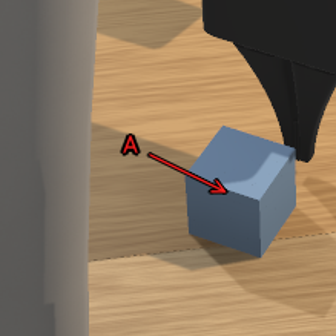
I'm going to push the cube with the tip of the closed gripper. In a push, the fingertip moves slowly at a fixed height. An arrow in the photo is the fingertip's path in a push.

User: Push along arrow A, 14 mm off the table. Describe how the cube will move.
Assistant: It slides along with almost no turn.
